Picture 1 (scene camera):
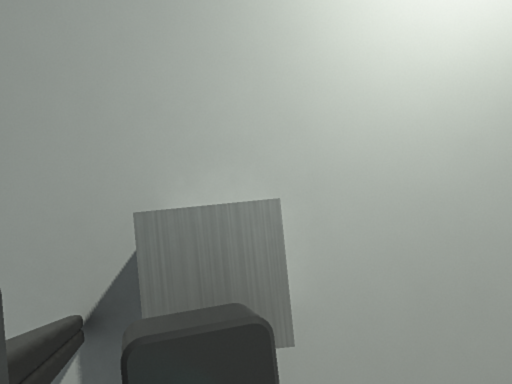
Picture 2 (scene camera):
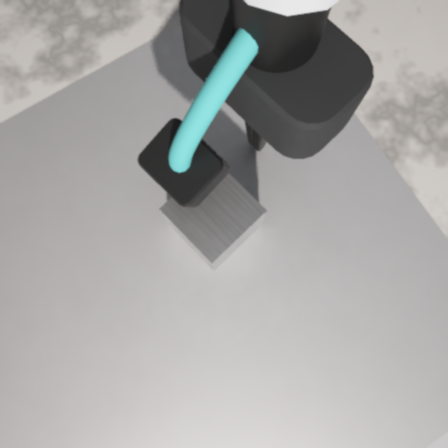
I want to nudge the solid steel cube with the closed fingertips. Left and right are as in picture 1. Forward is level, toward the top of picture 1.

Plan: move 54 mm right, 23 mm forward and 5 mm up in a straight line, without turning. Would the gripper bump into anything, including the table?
Yes.
